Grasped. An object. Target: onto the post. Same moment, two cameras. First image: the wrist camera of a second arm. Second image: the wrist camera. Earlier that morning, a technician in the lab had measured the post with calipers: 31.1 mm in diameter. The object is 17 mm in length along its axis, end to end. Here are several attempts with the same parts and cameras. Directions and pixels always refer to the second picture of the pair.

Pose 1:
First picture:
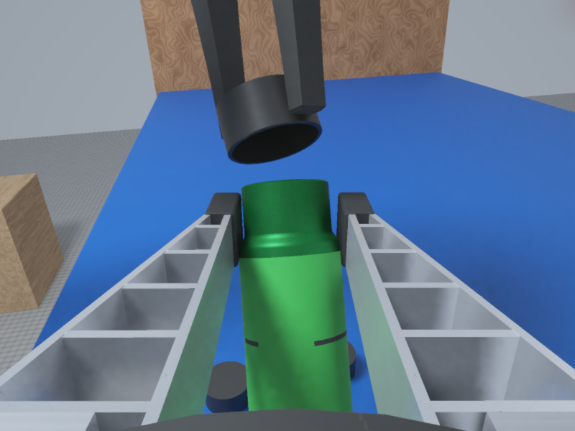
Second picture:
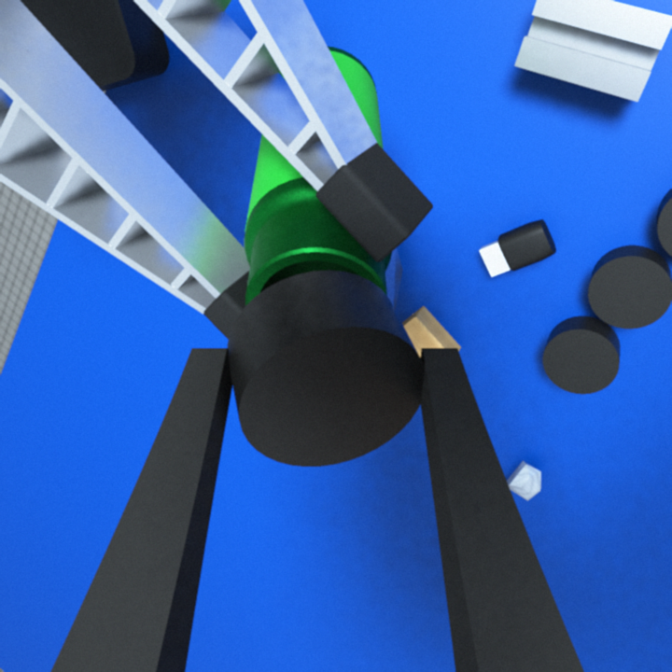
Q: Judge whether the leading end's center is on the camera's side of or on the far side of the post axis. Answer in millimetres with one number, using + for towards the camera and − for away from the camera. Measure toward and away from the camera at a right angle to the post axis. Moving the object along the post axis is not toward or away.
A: 3.0

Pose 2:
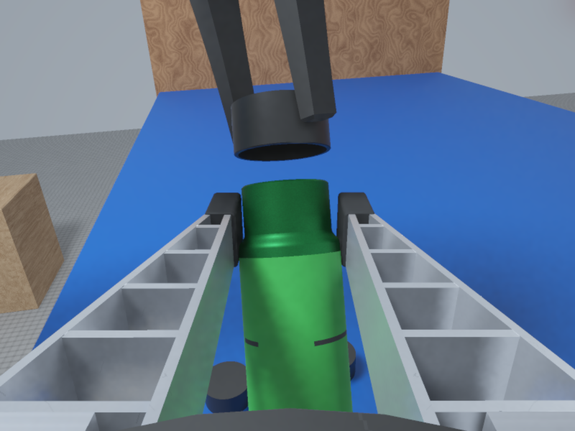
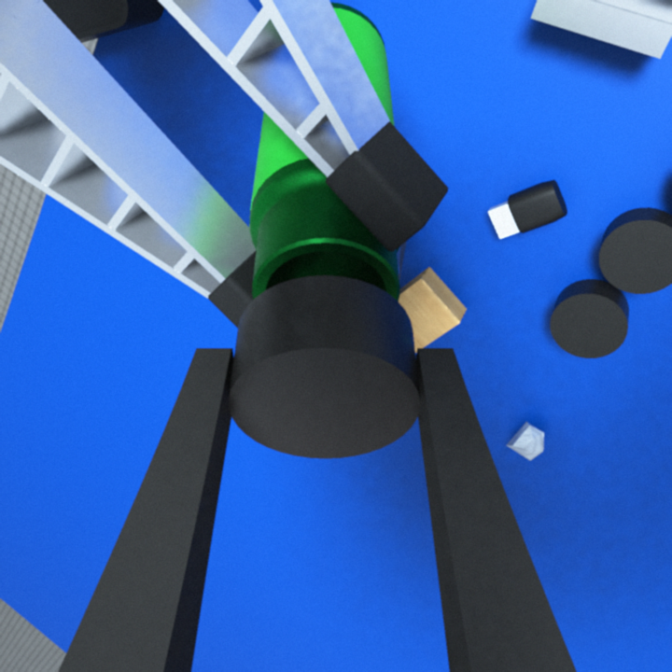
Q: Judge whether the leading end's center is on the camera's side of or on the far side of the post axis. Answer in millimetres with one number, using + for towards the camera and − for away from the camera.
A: 0.0

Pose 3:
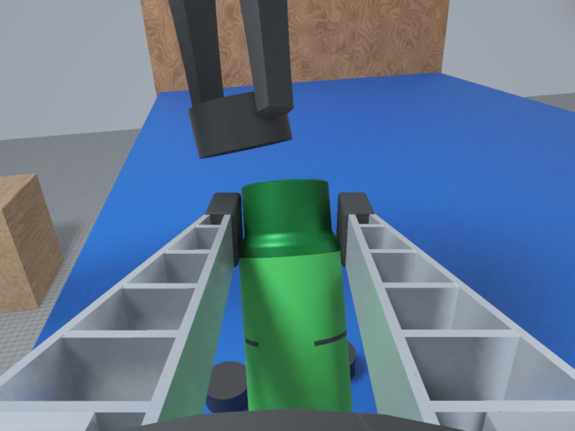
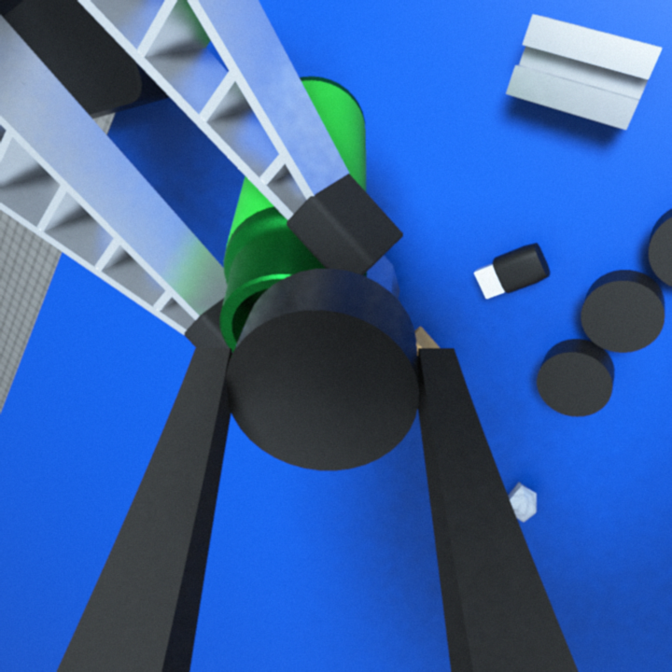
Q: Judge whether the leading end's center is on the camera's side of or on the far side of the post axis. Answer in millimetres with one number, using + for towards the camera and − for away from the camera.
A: 9.6

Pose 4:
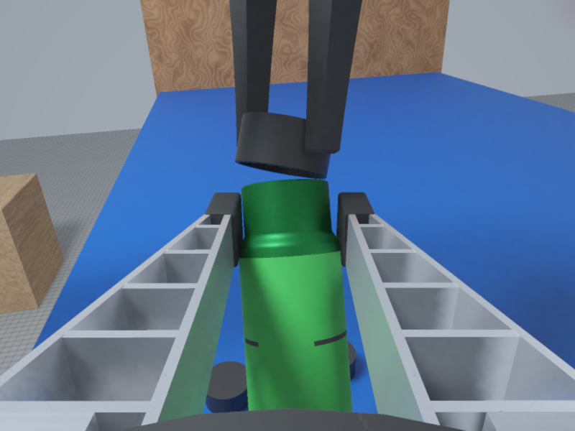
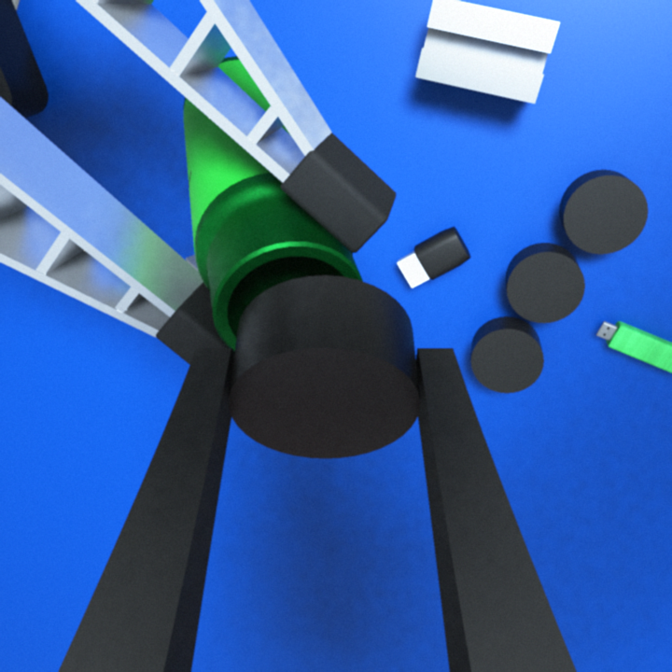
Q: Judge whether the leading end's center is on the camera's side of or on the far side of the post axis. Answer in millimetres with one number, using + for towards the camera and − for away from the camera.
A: -4.3
